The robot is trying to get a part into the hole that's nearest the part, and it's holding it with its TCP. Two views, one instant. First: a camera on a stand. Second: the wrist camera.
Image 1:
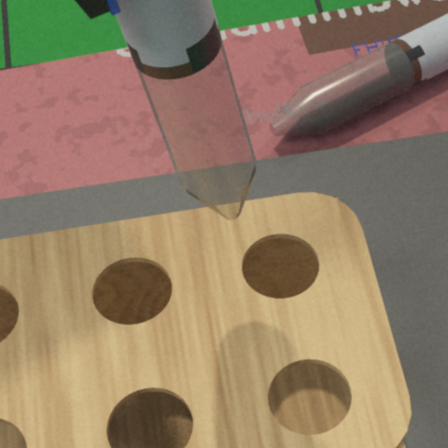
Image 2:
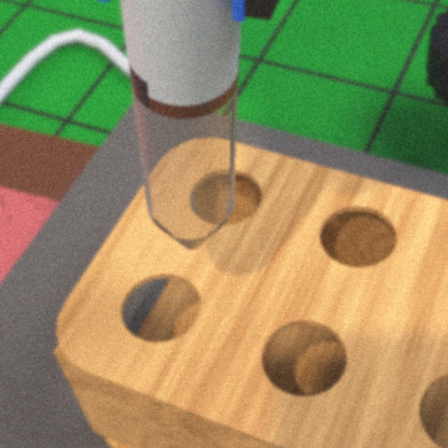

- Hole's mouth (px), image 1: [280, 265]
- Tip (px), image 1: [231, 212]
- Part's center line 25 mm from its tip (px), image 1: [206, 134]
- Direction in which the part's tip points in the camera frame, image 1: [0.11, 0.60, 0.80]
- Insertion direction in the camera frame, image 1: [-0.04, 0.58, 0.82]
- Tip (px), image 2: [192, 241]
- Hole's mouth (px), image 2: [161, 307]
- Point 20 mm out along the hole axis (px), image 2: [146, 255]
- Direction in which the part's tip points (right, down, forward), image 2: [-0.04, 0.55, 0.83]
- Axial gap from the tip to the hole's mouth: 27 mm
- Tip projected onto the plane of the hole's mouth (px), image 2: [207, 313]
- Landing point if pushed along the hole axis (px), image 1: [237, 280]
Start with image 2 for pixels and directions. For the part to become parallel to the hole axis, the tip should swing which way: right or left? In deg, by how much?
4 degrees right
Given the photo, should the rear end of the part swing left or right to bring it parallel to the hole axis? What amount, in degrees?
4 degrees left
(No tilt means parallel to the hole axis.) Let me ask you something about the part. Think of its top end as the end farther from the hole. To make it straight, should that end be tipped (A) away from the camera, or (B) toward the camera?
A
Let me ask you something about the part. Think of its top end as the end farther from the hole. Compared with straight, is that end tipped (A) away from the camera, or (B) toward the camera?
B
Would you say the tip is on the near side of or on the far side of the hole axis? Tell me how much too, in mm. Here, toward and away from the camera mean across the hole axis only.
5 mm to the near side
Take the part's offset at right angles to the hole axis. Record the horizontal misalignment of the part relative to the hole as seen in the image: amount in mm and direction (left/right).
10 mm right
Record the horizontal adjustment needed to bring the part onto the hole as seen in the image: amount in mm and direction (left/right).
10 mm left
